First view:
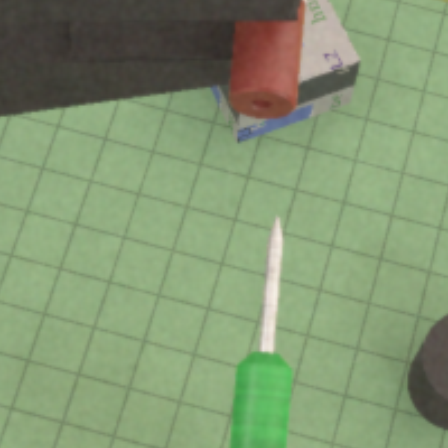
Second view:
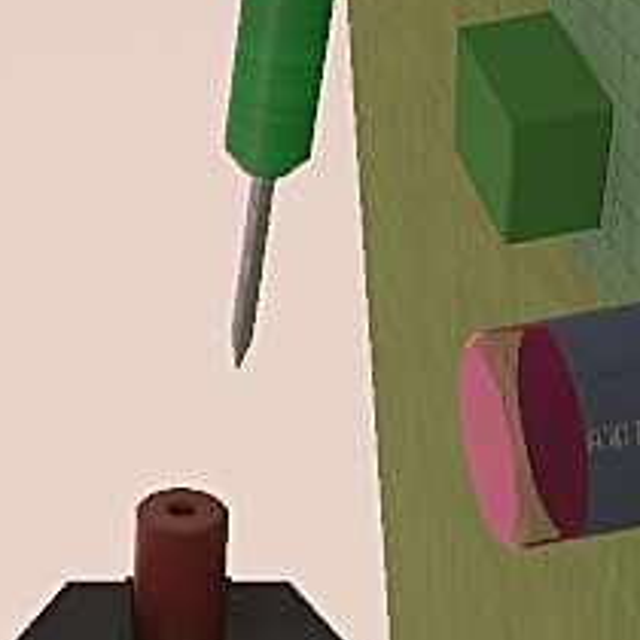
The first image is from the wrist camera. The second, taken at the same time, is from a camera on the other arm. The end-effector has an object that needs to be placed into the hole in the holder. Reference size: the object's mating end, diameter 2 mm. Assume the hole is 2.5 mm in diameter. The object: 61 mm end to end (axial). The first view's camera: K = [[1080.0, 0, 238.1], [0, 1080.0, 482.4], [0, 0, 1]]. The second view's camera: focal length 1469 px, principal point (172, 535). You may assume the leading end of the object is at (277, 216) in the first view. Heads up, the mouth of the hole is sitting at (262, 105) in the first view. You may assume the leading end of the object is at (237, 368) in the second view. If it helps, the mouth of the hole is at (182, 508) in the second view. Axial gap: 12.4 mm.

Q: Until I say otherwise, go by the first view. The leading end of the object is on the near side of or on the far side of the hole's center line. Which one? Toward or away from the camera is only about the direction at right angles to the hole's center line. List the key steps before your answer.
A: The first view: tip at (277, 216), hole at (262, 105)
The second view: tip at (237, 368), hole at (182, 508)
Let g be the gap along the axis, d the offset away from the first view's camera, and s the offset to the right in the first view
s ≈ 3.3 mm
In the first view it looks 13.4 mm out along the axis: 0.91 g + 0.41 d - 0.01 s = 13.4
In the second view it looks 4.6 mm across the axis (right is positive): 0.99 d - 0.15 s = 4.6
Solving: g = 12.4 mm, d = 5.1 mm
So: Far side
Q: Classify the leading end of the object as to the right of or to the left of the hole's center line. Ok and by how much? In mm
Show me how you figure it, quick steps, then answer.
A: Tip at (277, 216), hole at (262, 105)
Gap along the axis ≈ 12.4 mm
Pushed straight in, it lands at (285, 125)
Its miss has a component of 25.4 px right
Scale that way ≈ 7.75 px/mm
Offset = 25.4 / 7.75 = 3.3 mm
So: Right, 3.3 mm
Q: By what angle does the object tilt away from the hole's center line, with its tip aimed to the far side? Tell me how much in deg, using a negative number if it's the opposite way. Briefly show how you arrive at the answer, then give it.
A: If it were straight, the object would be seen about 71° from end-on
It's seen about 76° from end-on
Its back end leans 76 - 71 = 5° to the far side, so its tip points to the near side
So: -5
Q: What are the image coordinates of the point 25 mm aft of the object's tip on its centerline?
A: (261, 407)
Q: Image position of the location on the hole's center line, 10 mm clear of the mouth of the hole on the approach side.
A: (254, 182)
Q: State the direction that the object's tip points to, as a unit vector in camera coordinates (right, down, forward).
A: [0.08, -1.00, 0.01]
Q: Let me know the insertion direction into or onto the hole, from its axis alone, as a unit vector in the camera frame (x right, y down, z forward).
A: [0.09, -0.99, 0.09]
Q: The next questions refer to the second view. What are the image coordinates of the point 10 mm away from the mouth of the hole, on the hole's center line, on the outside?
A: (185, 410)
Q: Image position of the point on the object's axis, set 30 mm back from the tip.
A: (284, 24)
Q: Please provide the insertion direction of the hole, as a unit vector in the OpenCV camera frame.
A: [-0.02, 0.86, 0.51]
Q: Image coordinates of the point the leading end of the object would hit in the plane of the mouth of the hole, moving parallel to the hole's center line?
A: (231, 489)
